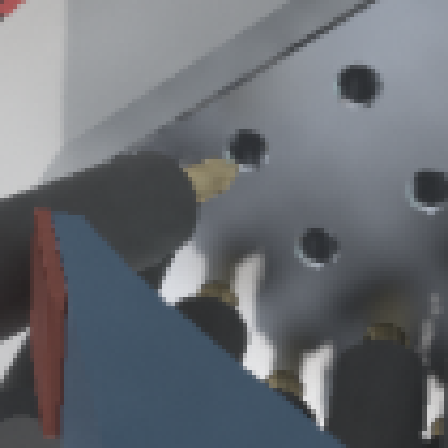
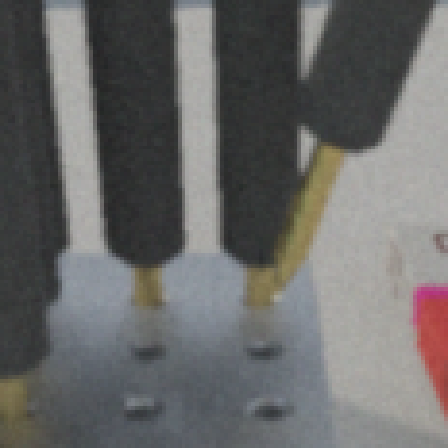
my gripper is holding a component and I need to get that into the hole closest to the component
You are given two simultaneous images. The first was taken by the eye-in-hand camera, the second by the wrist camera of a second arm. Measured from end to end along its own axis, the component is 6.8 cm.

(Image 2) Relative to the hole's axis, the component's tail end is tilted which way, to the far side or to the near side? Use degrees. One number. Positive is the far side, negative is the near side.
5
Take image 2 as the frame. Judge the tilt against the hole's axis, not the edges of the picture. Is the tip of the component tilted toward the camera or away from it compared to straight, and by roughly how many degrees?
Toward the camera, 5°
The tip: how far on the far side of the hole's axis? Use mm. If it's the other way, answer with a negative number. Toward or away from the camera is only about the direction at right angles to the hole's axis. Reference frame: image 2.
-1
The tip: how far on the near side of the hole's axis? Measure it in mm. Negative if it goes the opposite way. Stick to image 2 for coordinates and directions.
1
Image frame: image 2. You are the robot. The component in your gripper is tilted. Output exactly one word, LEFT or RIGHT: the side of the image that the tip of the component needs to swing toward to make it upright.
RIGHT
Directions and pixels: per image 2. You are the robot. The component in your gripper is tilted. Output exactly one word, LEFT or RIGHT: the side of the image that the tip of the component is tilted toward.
LEFT
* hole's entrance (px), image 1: [246, 150]
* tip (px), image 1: [237, 166]
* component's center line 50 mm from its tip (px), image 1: [15, 262]
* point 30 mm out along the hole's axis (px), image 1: [202, 266]
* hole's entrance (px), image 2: [264, 350]
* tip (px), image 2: [275, 296]
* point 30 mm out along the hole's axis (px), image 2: [263, 132]
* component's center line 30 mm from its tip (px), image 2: [357, 74]
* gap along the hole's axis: 9 mm
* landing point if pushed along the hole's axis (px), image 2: [275, 355]
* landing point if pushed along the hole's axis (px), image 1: [249, 136]
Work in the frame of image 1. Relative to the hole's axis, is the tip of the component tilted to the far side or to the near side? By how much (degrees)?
far side, 9 degrees
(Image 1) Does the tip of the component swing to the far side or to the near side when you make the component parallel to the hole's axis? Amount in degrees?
near side, 9 degrees
